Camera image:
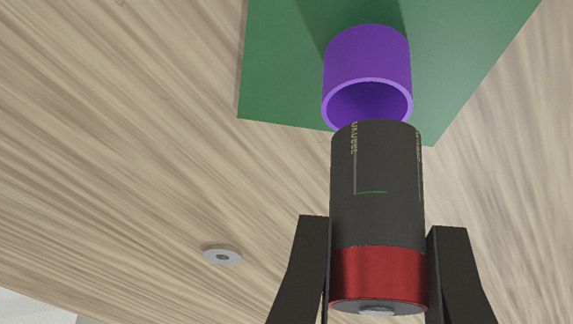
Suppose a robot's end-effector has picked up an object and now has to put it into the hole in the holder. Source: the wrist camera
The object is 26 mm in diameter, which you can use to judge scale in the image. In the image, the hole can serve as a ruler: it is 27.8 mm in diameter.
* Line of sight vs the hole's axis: 49.4°
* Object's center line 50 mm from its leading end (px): (376, 308)
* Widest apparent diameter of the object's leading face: 90 px
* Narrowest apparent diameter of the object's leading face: 43 px

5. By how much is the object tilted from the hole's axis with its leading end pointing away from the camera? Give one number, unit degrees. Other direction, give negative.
-7.9

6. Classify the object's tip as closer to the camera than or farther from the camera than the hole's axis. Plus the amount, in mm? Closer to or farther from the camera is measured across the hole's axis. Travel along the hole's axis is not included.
Closer, 14 mm
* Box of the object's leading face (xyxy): [331, 117, 421, 160]
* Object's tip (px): (374, 140)

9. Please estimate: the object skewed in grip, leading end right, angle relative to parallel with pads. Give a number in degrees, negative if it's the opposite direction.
-1.8
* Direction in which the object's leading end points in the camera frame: [0.08, -0.94, 0.34]
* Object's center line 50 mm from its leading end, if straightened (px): (376, 302)
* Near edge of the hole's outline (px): (365, 81)
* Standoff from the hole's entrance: 24 mm
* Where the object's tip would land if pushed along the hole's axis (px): (374, 80)
